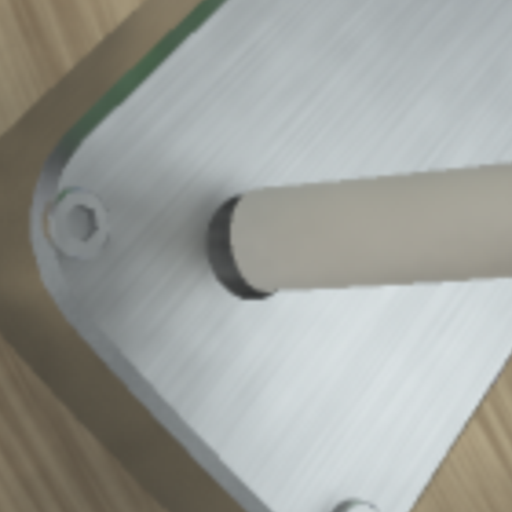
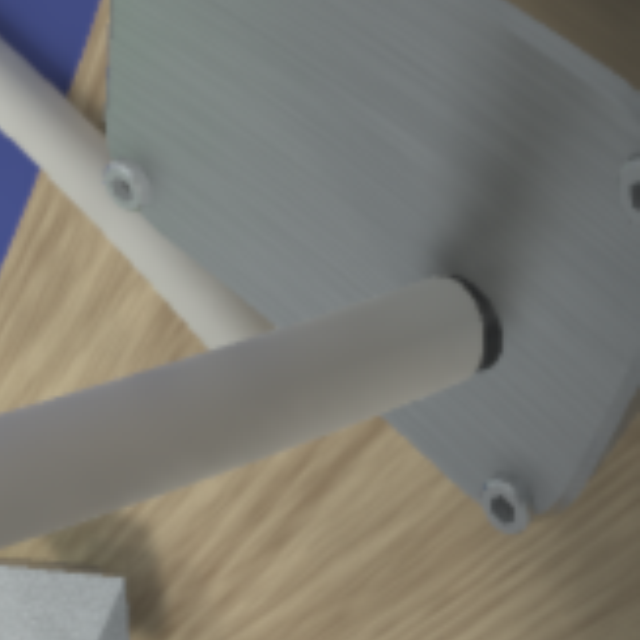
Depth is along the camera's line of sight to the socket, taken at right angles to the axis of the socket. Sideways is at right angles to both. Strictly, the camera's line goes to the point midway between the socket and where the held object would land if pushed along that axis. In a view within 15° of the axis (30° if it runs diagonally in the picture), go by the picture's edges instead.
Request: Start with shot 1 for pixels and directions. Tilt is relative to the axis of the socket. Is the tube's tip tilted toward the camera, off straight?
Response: Yes.
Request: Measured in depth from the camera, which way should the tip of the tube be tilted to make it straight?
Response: Away from the camera
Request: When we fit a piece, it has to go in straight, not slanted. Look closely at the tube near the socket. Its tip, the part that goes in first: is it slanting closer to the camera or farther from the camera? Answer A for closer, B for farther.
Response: A
